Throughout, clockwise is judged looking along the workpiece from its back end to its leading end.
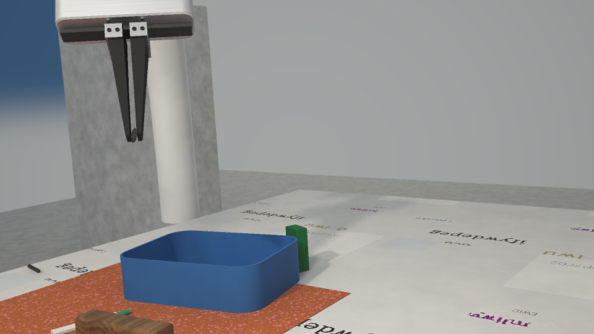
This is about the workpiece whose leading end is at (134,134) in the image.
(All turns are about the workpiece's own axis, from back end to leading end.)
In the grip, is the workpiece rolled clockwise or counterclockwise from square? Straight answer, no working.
Counterclockwise
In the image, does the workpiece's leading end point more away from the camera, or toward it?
Toward
